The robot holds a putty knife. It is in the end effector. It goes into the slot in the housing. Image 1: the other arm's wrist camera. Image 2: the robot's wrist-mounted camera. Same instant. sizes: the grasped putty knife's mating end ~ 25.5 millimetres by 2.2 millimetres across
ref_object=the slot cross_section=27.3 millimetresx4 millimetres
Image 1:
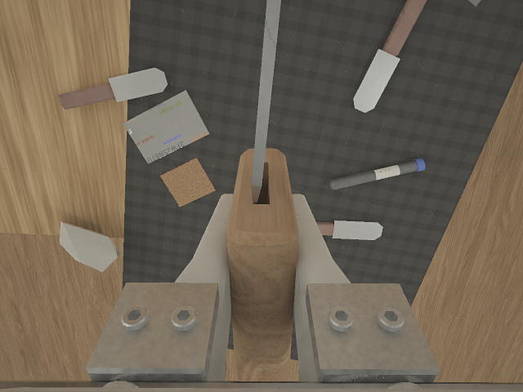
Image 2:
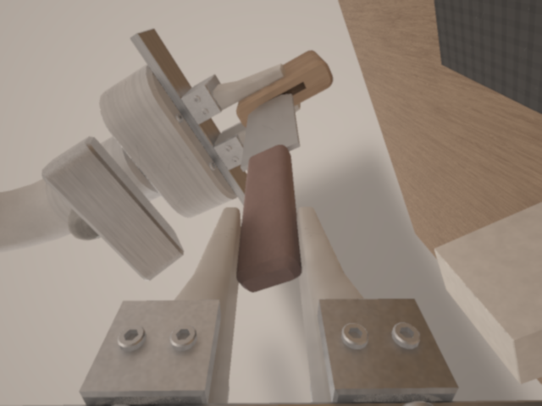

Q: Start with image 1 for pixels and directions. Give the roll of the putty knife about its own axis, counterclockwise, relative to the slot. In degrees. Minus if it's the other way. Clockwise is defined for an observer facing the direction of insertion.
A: -1.4

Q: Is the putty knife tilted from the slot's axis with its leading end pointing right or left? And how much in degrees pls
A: Left, 5.1 degrees

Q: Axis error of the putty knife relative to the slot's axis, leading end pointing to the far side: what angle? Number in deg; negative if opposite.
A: 3.6

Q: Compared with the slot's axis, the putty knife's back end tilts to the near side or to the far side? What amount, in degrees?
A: Near side, 3.6 degrees

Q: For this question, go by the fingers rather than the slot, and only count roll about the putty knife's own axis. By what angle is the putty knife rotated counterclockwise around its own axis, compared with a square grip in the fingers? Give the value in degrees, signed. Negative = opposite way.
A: 26.7

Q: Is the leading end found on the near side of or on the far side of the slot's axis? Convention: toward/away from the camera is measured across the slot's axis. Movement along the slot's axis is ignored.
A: Near side

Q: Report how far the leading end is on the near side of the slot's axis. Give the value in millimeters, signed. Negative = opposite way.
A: 7

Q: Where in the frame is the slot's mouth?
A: [261, 180]

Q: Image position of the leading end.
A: [256, 189]

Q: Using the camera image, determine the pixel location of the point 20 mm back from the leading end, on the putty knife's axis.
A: [263, 111]

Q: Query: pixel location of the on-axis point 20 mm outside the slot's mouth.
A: [261, 106]

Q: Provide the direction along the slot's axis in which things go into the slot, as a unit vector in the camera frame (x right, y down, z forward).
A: [0.00, 0.89, 0.46]

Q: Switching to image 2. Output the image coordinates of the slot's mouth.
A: [282, 97]

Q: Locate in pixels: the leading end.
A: [270, 101]

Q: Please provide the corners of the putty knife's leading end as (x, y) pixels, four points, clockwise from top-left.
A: [259, 105], [280, 94], [281, 96], [260, 107]

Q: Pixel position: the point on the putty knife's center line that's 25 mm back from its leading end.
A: [270, 119]

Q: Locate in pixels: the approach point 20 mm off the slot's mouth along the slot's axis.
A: [283, 107]

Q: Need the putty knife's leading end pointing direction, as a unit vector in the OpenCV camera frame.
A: [0.00, -0.61, 0.80]

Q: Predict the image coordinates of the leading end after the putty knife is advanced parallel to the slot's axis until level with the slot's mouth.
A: [270, 100]

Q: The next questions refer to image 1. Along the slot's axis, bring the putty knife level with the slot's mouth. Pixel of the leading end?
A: [256, 191]

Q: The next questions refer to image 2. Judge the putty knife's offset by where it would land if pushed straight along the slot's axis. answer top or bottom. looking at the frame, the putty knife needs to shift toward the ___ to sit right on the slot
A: top

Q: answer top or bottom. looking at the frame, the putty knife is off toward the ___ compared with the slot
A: bottom
